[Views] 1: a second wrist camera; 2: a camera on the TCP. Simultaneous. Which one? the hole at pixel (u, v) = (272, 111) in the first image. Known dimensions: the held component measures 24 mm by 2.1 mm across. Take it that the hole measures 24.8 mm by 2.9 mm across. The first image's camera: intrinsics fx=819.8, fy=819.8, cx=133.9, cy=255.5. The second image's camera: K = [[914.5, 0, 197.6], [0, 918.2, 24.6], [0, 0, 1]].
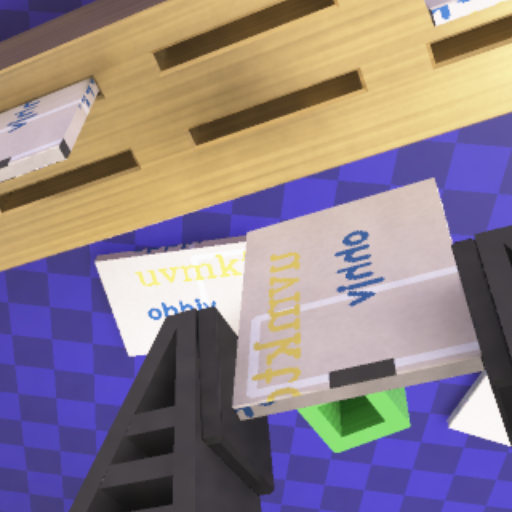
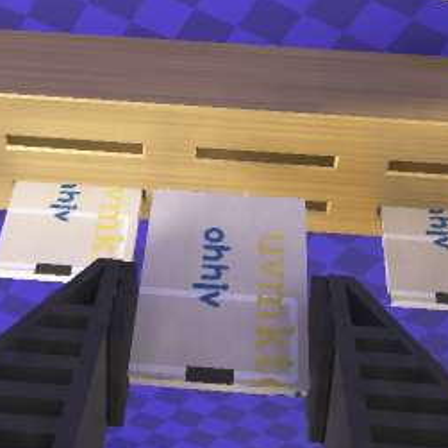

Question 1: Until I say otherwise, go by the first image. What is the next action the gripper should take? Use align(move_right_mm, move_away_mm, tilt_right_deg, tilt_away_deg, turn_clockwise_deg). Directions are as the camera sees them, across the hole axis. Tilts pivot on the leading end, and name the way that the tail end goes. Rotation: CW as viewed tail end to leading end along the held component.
align(-8.4, -6.6, 0, 0, 0)
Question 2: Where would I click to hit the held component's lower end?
(339, 211)
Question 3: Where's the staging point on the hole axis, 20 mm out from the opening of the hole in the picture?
(269, 183)
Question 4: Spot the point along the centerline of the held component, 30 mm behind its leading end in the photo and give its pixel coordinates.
(352, 376)
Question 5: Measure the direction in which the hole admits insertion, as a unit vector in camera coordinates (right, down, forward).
[0.16, -0.58, 0.80]
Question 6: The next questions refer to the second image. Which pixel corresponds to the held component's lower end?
(229, 197)
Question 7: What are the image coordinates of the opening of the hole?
(264, 159)
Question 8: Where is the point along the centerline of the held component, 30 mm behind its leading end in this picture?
(218, 373)
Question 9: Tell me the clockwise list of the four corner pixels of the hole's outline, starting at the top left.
(195, 149), (335, 158), (333, 169), (195, 160)
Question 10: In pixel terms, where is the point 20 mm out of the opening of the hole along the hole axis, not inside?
(262, 252)
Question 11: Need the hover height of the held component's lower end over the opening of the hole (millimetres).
16.4 mm
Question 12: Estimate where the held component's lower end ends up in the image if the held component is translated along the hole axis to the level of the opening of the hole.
(233, 122)
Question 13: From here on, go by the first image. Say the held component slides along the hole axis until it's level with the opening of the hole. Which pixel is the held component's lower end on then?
(334, 150)
